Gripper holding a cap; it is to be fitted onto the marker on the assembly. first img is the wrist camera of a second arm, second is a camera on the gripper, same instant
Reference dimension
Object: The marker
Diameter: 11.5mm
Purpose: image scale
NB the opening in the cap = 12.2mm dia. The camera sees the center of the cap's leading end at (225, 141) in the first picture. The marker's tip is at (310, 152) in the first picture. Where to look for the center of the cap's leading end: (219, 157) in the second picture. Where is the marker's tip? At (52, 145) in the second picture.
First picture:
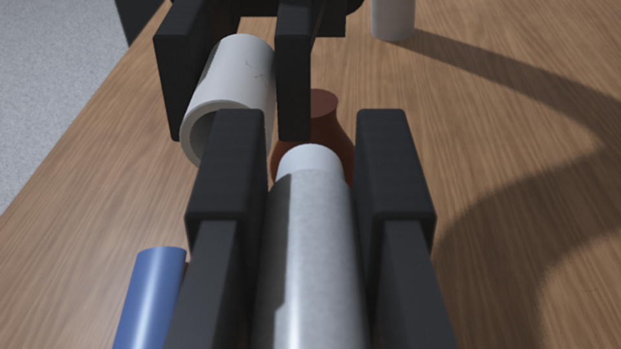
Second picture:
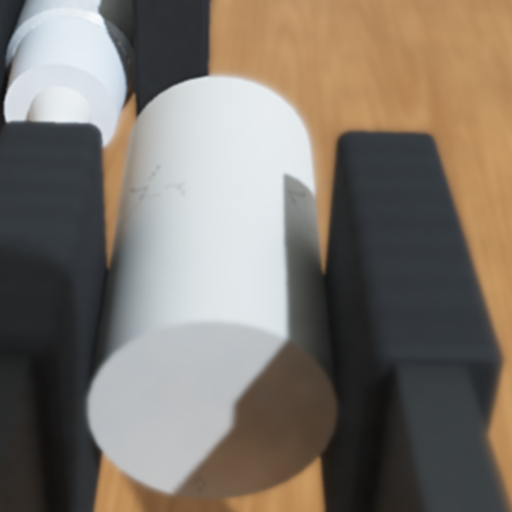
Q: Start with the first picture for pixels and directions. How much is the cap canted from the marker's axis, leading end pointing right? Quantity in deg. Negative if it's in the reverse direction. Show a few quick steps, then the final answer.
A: Leading end at (225, 141)
30 mm back along its center line: (243, 70)
If it were straight, that would be at (243, 70)
The difference has a component of 0.0 px left
At about 4.62 px/mm, that's 0.0 / 4.62 = 0.0 mm
Its tail end leans asin(0.0 / 30) = 0° that way
Answer: 0
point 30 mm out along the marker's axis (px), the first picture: (310, 78)
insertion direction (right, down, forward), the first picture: [0.00, 0.57, -0.82]
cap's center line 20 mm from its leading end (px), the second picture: (215, 303)
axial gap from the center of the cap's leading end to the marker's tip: 2.4 mm
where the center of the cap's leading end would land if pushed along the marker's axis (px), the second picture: (219, 142)
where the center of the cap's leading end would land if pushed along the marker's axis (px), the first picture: (223, 149)
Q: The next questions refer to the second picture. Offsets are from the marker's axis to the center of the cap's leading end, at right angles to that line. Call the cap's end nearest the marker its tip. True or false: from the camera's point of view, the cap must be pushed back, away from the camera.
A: True
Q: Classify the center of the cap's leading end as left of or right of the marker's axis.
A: right
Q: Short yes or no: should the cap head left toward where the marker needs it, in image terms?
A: Yes
